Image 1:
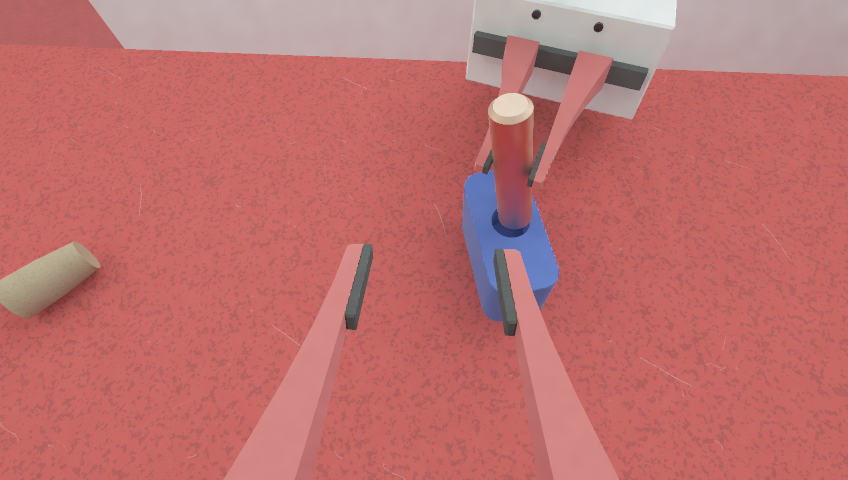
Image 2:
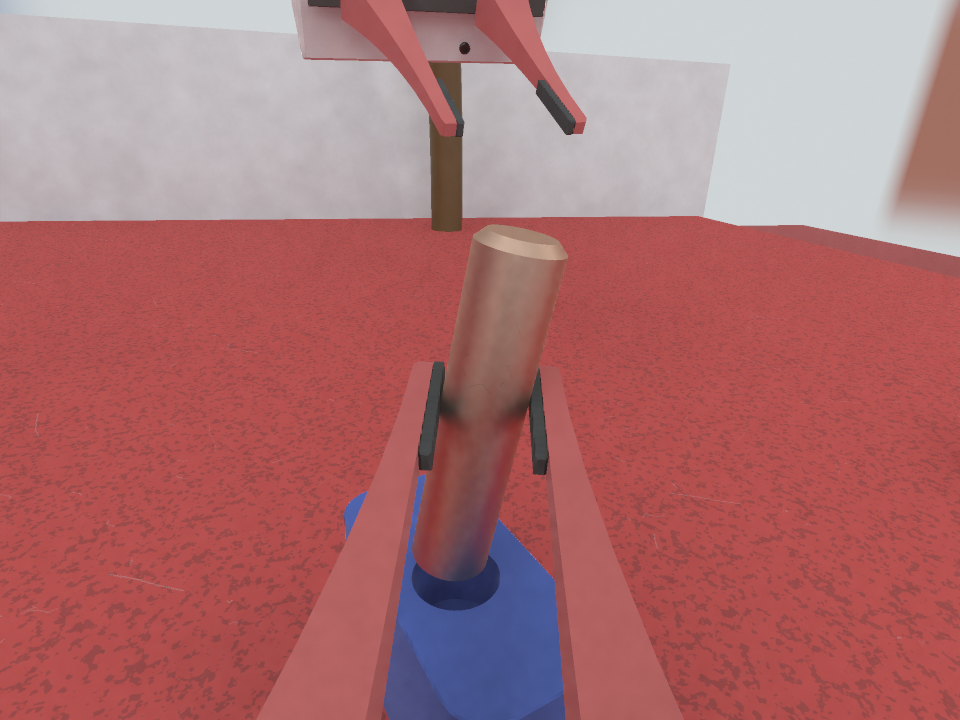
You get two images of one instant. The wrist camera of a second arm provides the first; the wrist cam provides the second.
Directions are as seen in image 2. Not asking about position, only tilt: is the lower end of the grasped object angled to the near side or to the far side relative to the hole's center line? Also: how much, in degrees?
1° to the far side
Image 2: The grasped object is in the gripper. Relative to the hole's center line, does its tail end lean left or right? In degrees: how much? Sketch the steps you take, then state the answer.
Lower end at x=448, y=558
50 mm back along its center line: x=494, y=359
If it were straight, that would be at x=450, y=353
The difference has a component of 44.2 px right
At about 5.22 px/mm, that's 44.2 / 5.22 = 8.5 mm
Its tail end leans asin(8.5 / 50) = 10° that way, so its lower end points left
Final answer: 10° right
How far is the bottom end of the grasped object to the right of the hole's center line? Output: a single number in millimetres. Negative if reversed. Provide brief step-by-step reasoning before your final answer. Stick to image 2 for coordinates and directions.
Lower end at x=448, y=558, hole at x=456, y=575
Gap along the axis ≈ 4.5 mm
Pushed straight in, it lands at x=448, y=574
Its miss has a component of 8.0 px left
Scale that way ≈ 4.37 px/mm
Offset = 8.0 / 4.37 = 1.8 mm
Final answer: -1.8
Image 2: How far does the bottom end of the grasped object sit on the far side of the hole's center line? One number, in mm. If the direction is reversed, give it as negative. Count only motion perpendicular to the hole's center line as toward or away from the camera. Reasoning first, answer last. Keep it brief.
Image 2: lower end at x=448, y=558, hole at x=456, y=575
Image 1: lower end at x=515, y=217, hole at x=510, y=220
Let g be the gap along the axis, d the offset away from image 2's camera, and s the offset to the right in image 2
s ≈ -1.8 mm
In image 2 it looks 3.5 mm out along the axis: 0.72 g + 0.69 d + 0.01 s = 3.5
In image 1 it looks 2.1 mm out along the axis: 0.53 g - 0.85 d + 0.01 s = 2.1
Solving: g = 4.6 mm, d = 0.3 mm
Final answer: 0.3
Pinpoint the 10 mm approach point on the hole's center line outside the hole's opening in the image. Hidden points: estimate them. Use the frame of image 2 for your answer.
x=456, y=540
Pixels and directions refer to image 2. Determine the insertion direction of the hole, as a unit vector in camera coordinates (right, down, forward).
[-0.03, 0.92, 0.38]
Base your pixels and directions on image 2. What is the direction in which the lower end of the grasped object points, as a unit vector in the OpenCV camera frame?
[-0.20, 0.90, 0.39]
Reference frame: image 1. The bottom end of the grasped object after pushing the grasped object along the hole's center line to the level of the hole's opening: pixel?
x=513, y=222
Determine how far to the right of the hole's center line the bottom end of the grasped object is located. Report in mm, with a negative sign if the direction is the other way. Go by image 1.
1.8
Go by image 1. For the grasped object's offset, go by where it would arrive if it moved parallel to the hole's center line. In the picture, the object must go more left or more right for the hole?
More left
